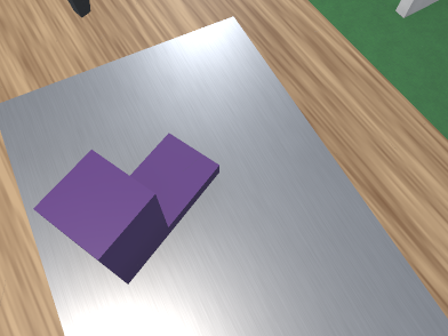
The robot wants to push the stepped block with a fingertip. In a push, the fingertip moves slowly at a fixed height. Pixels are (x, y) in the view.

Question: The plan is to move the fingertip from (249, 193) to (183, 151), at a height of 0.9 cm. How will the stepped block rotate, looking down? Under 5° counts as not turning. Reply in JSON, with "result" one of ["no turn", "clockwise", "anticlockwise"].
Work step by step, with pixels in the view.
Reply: In the view, it goes mostly left.
The center of mass is at (123, 213). Projected to the push's height, it's at (130, 224).
The push's line passes above the center of mass.
Pushing left, above the center of mass, turns it counterclockwise.
Answer: {"result": "anticlockwise"}
